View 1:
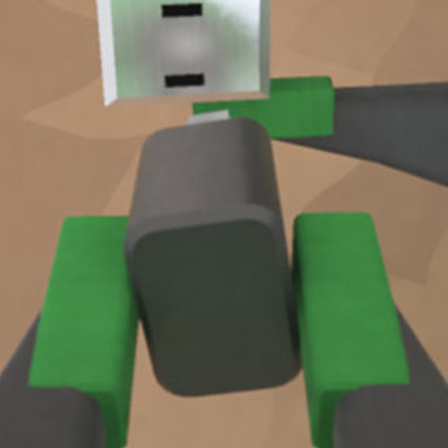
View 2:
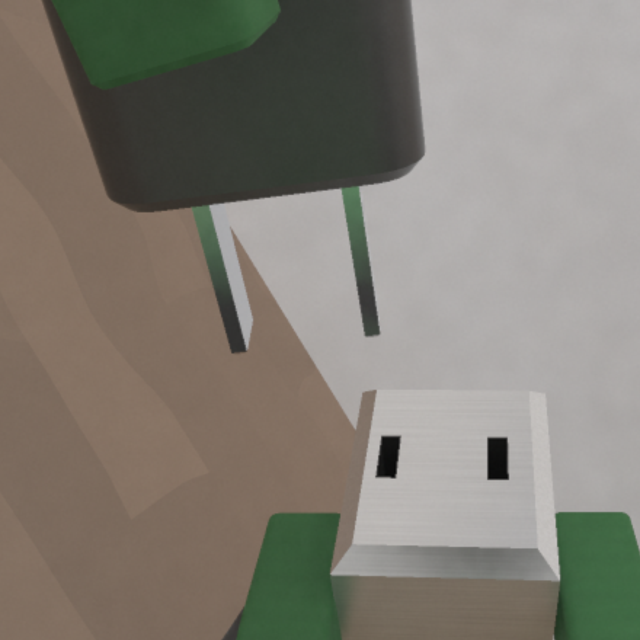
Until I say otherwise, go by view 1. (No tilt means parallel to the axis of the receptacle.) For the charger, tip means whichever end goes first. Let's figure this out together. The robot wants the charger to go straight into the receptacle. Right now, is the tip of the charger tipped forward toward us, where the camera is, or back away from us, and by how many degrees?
Forward toward us, 2.8 degrees.

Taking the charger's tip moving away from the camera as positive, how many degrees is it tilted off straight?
-2.8°

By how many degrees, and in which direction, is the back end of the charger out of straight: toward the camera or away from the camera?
2.8°, away from the camera

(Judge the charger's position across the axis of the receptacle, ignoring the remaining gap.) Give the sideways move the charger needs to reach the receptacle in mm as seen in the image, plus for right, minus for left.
-1.1 mm

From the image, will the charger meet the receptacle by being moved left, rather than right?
Yes

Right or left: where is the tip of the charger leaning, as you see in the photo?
right

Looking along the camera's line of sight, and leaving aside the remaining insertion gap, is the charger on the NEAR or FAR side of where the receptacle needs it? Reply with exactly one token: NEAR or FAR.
FAR

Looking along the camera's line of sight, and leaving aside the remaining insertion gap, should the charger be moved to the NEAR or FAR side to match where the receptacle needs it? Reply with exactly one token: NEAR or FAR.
NEAR

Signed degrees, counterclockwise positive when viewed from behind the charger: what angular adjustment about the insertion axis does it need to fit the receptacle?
-8.2

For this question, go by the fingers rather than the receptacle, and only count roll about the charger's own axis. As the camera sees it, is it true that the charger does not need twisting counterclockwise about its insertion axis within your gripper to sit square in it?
Yes

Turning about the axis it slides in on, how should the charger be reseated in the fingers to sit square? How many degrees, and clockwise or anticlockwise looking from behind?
8.2 degrees clockwise
